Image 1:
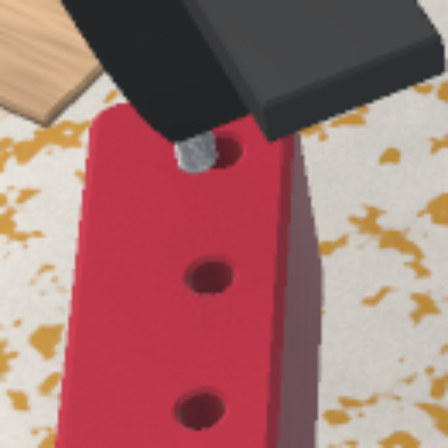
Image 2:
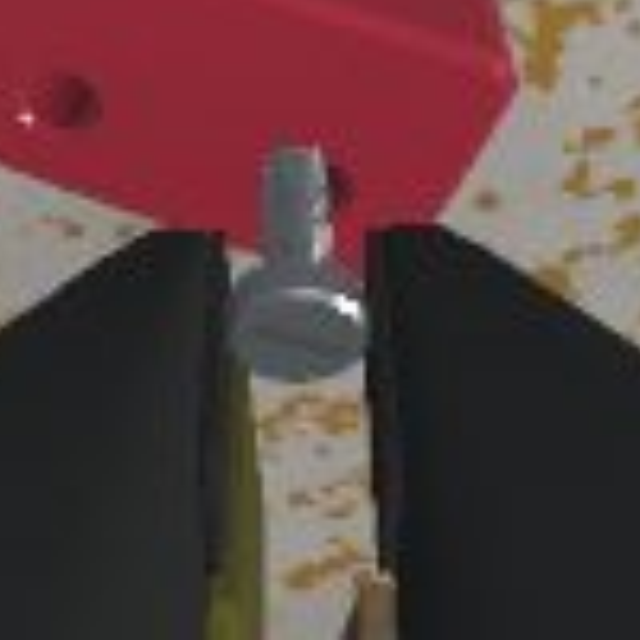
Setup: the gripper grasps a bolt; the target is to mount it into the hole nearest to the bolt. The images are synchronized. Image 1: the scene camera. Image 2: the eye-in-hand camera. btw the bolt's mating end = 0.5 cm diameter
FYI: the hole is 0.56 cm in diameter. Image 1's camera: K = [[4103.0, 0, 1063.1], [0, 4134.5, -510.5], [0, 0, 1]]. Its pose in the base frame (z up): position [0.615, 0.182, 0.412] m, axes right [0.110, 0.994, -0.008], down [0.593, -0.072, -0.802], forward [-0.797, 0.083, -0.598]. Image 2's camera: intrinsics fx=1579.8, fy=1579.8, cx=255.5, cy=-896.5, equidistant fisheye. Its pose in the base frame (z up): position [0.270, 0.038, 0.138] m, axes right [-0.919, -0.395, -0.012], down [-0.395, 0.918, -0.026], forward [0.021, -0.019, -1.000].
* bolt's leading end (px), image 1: (197, 160)
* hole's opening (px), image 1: (220, 150)
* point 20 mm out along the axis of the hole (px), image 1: (199, 35)
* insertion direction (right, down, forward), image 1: [0.01, 0.80, 0.60]
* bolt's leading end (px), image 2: (294, 167)
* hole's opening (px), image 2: (312, 191)
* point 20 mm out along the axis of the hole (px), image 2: (317, 355)
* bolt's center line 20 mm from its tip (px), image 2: (297, 333)
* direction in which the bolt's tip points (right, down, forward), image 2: [0.01, 0.03, 1.00]
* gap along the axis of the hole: 1.2 mm
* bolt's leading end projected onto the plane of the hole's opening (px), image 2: (294, 159)
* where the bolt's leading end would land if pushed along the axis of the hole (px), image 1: (198, 166)
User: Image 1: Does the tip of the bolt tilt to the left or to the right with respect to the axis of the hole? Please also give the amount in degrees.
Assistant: Can't tell exactly from this view: probably between 6° left and 22° right. A closer look or another angle would help.
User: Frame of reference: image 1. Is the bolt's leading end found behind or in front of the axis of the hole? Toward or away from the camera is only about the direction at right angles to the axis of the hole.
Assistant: in front
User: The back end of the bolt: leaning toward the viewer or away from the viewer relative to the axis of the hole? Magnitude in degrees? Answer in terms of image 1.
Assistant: Unclear from this view: probably between 10° toward and 19° away. A closer look or another angle would help.
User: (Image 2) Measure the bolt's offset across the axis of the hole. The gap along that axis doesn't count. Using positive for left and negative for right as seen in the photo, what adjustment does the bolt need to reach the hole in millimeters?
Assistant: -1.3 mm
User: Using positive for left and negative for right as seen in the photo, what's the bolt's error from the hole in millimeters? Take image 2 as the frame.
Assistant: +1.3 mm
